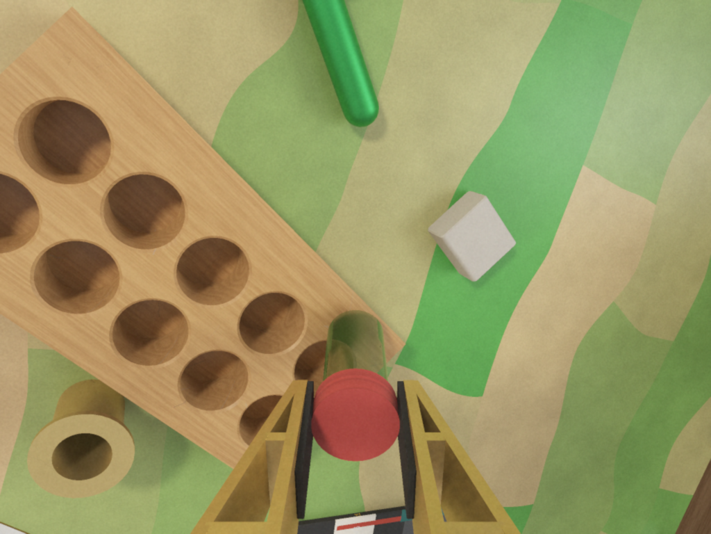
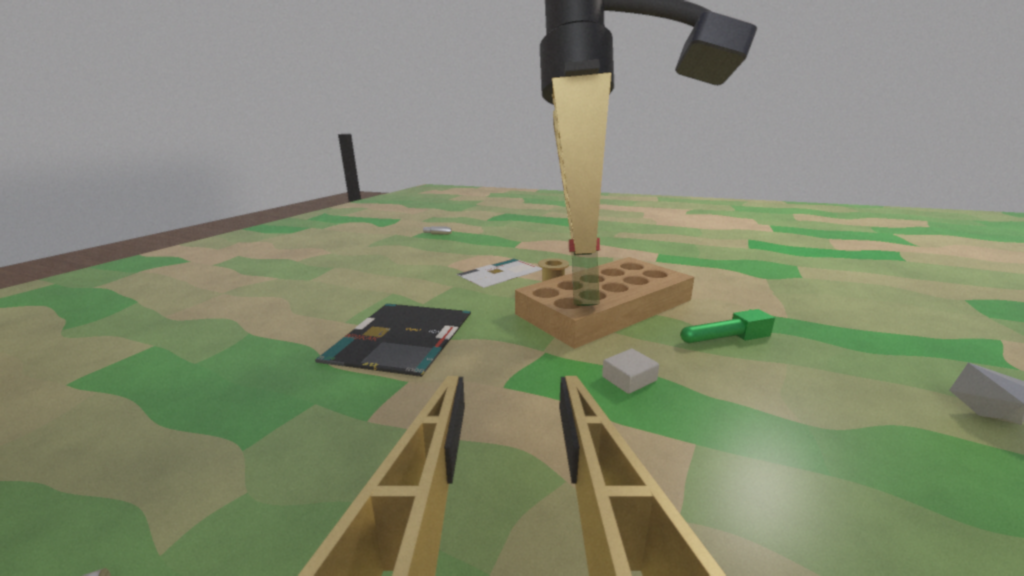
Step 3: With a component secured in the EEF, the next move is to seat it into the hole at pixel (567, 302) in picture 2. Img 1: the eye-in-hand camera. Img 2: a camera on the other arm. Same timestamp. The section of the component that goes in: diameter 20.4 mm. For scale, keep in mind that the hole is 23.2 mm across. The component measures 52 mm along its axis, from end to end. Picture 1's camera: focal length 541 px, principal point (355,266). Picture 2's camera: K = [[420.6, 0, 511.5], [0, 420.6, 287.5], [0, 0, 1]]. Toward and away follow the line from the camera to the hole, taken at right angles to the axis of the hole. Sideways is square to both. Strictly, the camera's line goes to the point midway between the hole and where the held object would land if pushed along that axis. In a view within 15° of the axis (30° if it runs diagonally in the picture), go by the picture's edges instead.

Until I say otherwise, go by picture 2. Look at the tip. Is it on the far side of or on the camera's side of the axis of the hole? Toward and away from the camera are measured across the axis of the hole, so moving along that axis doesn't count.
camera's side
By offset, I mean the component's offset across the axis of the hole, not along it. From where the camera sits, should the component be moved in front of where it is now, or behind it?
behind
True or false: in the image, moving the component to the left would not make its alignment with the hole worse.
True
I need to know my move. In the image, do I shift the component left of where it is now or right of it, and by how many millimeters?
Left of it, 15.1 mm
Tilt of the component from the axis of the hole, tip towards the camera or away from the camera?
towards
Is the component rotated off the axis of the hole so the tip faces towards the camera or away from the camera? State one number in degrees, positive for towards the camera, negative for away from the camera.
20
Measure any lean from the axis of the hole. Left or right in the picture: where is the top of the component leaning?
Left
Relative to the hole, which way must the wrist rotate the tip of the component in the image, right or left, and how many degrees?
Left, 5 degrees
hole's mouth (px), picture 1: (325,370)
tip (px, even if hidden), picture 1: (355,333)
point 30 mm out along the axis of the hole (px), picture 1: (352,413)
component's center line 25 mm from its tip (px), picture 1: (355,371)
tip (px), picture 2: (586,304)
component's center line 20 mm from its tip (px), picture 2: (585,279)
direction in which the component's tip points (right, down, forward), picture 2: [0.05, 1.00, 0.03]
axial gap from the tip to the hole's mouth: 3.3 mm
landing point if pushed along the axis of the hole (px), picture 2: (586,308)
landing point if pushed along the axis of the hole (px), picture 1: (352,330)
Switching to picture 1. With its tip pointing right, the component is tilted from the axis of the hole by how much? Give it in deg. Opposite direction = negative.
19
